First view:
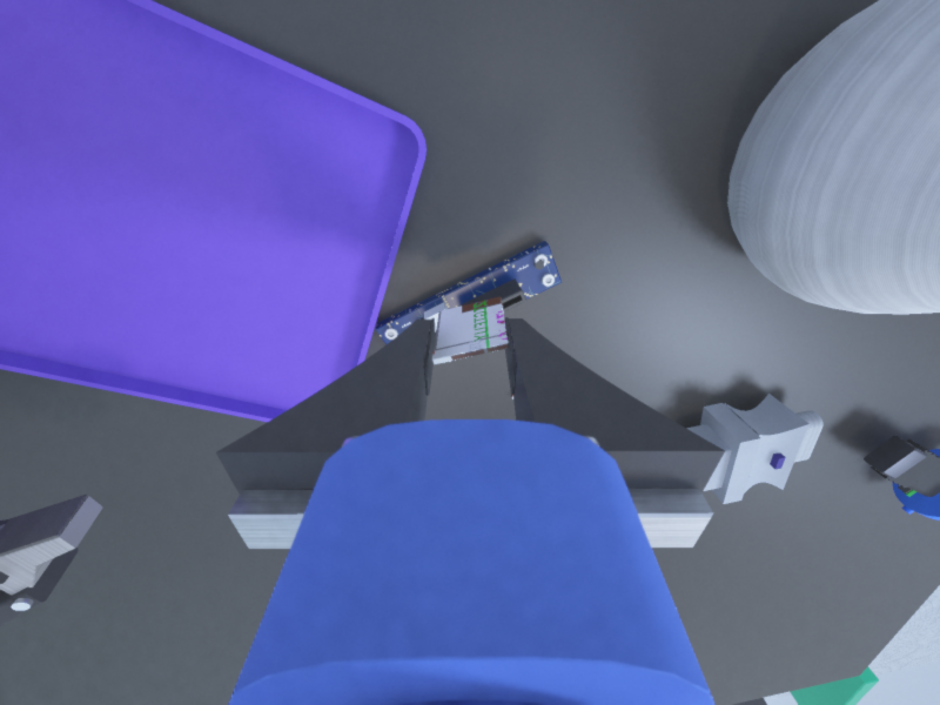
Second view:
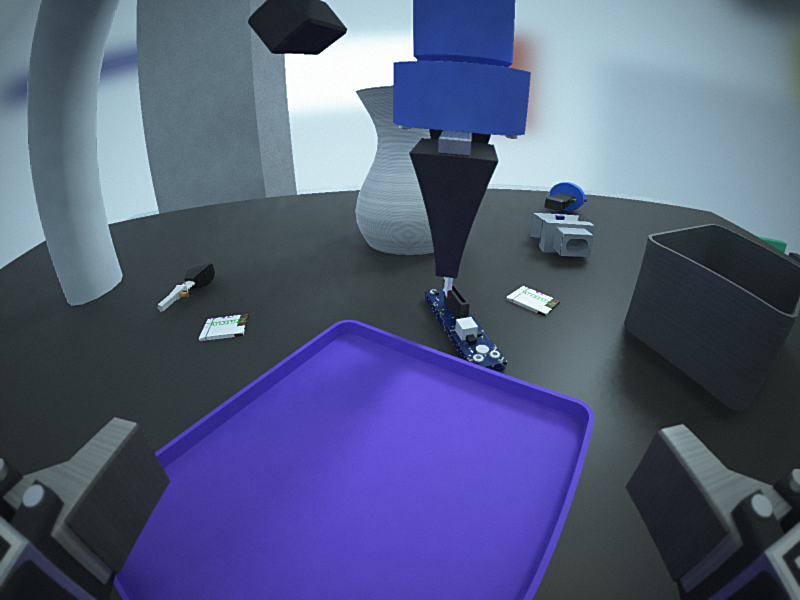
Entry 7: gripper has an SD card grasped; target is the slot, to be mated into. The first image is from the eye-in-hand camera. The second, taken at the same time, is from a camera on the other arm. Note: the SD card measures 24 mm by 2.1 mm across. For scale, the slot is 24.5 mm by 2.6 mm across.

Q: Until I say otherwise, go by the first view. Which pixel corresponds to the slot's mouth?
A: (494, 310)

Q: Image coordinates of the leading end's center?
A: (470, 306)

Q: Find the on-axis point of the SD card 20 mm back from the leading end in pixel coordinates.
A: (470, 333)

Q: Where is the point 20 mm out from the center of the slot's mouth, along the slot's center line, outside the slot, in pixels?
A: (503, 332)

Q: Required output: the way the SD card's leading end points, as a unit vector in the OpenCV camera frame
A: [0.00, -0.56, 0.83]

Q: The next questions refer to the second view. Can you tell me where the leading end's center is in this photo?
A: (445, 286)

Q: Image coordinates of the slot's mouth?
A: (456, 292)

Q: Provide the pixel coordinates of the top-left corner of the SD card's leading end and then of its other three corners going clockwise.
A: (439, 275), (443, 275), (450, 299), (446, 299)

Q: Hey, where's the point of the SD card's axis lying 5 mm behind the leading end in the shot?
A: (445, 279)

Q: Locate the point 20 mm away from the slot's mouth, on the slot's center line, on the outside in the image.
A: (458, 261)

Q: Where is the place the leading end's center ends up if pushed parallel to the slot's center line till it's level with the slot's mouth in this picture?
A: (444, 300)

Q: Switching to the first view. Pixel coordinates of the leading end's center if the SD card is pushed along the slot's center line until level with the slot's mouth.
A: (467, 297)

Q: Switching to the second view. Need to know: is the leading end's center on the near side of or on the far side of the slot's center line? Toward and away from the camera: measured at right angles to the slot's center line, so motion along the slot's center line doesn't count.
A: near side

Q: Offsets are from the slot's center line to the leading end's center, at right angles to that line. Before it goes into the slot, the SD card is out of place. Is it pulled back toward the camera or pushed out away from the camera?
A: Pulled back

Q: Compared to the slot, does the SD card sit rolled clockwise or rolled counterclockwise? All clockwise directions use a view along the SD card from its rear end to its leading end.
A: clockwise

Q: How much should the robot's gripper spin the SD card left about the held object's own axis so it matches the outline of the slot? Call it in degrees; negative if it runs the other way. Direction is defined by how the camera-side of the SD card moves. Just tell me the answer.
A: -10

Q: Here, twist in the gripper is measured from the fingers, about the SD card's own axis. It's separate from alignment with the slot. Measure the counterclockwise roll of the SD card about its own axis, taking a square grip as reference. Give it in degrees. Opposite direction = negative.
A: 15

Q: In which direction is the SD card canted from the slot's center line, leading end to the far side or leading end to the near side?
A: far side

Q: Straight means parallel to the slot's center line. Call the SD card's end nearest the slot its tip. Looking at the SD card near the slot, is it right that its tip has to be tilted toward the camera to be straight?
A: Yes

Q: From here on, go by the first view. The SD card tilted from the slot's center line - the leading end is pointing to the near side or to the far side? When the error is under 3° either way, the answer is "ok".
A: ok

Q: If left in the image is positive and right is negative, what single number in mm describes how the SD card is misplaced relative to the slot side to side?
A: +8.5 mm
